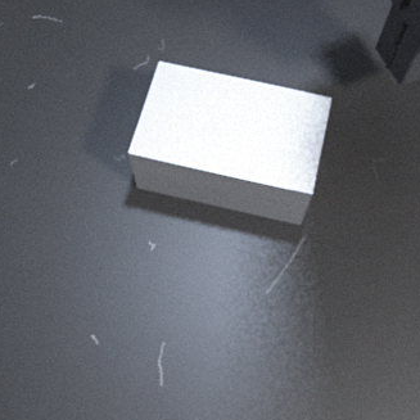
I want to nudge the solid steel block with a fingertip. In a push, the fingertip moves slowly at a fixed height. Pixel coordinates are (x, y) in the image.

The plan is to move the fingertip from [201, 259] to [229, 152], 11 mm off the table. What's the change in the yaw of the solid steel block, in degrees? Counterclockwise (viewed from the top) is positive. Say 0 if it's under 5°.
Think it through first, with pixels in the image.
In the image, it goes mostly up.
The center of mass is at [231, 144]. Projected to the push's height, it's at [230, 149].
The push's line passes through the center of mass.
Pushing up, through the center of mass, slides it with almost no turn.
Answer: 0
